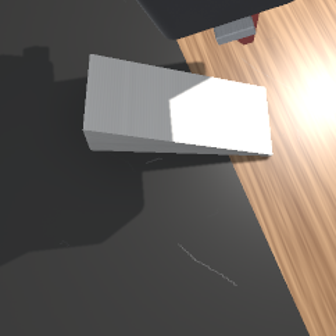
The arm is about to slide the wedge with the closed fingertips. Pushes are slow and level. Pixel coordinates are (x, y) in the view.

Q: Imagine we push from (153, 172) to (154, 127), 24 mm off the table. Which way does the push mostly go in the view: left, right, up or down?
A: up

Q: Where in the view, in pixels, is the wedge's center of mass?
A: (156, 110)

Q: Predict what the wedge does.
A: It slides along with almost no turn.
